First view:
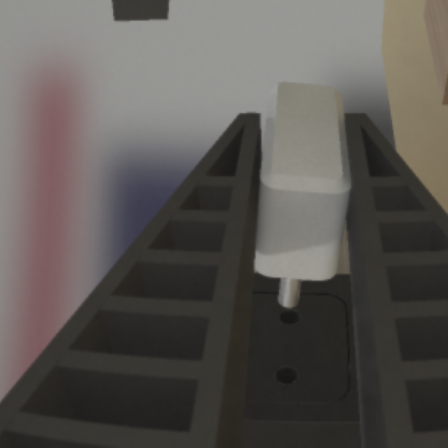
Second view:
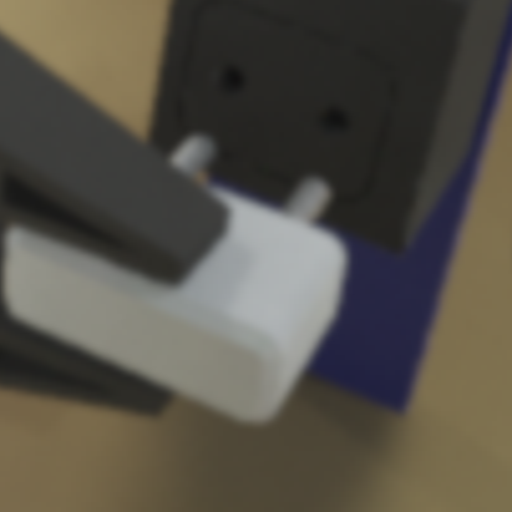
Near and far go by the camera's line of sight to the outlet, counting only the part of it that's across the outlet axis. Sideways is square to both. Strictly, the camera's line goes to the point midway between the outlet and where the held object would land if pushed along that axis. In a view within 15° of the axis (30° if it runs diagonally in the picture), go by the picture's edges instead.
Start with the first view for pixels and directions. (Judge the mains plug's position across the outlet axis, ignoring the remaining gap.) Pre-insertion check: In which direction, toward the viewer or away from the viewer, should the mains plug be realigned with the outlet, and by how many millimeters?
Toward the viewer, 5.0 mm

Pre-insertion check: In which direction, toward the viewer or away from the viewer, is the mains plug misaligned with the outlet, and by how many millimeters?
Away from the viewer, 5.0 mm

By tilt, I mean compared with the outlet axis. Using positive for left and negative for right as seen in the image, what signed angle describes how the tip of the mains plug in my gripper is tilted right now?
6°

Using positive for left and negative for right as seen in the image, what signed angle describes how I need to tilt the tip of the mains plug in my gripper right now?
-6°
